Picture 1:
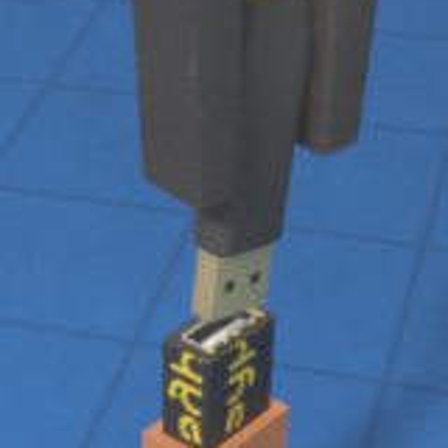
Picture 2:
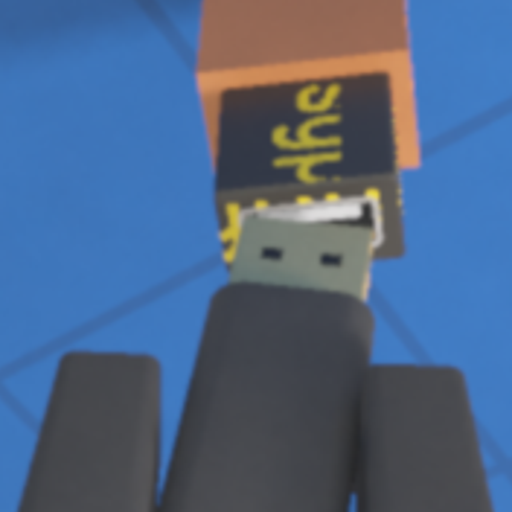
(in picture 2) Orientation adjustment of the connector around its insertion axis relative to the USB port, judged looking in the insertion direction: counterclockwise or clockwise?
counterclockwise
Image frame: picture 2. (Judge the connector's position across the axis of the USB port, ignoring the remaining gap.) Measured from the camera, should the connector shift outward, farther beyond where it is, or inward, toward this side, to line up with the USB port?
Outward
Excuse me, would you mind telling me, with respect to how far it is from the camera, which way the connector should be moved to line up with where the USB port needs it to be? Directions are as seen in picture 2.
Farther from the camera
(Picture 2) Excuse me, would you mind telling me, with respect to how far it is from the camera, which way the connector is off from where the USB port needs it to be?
Too near the camera
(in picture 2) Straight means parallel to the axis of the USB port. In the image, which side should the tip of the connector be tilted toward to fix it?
Left
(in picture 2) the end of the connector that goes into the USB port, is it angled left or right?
right
